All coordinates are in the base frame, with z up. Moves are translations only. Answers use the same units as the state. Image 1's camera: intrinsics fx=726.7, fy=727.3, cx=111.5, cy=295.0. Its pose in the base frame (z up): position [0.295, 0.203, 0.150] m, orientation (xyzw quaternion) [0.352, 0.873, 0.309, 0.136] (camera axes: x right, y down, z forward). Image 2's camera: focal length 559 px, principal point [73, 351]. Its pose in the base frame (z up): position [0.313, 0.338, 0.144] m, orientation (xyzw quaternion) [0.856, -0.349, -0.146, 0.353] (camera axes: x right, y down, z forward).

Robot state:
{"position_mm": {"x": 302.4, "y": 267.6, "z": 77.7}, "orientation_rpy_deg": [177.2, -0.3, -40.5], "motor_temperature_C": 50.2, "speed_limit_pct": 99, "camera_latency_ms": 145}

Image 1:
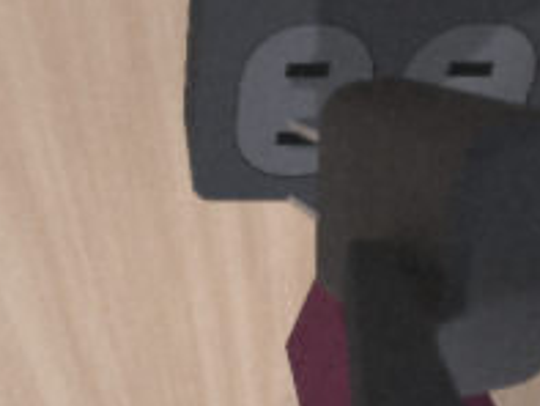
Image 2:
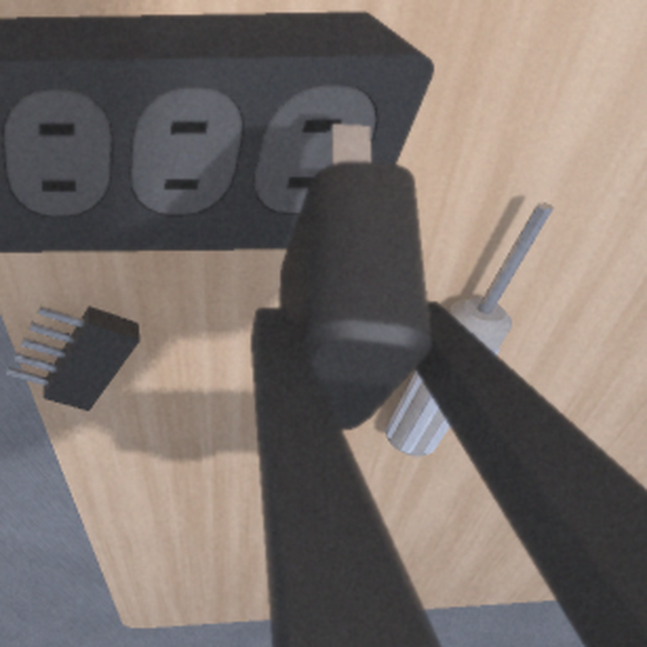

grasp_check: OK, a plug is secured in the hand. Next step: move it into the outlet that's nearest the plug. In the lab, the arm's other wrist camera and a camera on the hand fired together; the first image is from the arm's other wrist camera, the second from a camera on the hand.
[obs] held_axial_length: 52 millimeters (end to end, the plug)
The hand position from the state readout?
{"x": 302.4, "y": 267.6, "z": 77.7}

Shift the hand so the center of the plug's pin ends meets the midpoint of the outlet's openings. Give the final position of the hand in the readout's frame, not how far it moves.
{"x": 298.6, "y": 264.4, "z": 67.4}

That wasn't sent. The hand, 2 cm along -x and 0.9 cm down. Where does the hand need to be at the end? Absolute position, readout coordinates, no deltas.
{"x": 282.4, "y": 267.6, "z": 68.7}
